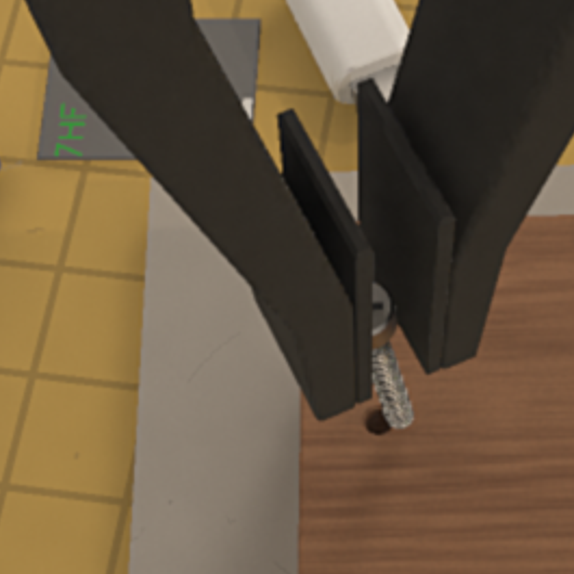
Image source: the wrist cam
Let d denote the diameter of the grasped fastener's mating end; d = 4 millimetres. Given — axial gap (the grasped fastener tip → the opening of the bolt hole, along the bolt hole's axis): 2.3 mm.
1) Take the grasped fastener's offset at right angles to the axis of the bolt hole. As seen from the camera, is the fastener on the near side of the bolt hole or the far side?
near

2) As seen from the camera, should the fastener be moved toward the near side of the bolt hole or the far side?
far

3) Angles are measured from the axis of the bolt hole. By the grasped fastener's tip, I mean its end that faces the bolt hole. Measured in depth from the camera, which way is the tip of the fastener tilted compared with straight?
Away from the camera

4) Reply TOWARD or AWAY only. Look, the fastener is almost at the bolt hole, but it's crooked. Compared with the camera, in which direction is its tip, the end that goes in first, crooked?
AWAY

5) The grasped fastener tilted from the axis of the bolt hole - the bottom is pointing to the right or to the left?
Right

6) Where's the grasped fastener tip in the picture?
(400, 416)

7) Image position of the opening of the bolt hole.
(378, 420)

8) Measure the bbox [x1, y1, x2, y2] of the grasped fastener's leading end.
[387, 404, 413, 429]

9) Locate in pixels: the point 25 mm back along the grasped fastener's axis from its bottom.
(373, 339)

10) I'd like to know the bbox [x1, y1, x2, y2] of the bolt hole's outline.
[364, 407, 392, 434]

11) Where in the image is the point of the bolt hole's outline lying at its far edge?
(377, 407)

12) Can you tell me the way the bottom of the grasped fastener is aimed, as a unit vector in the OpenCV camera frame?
[0.15, 0.25, 0.96]

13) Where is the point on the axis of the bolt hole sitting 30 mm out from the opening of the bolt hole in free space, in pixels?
(367, 315)

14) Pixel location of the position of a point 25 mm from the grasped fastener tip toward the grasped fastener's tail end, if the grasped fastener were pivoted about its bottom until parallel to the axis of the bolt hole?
(394, 328)

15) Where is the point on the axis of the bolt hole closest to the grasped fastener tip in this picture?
(377, 413)

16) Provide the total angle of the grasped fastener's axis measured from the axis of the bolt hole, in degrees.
7 deg

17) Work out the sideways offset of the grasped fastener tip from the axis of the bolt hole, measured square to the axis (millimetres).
3 mm
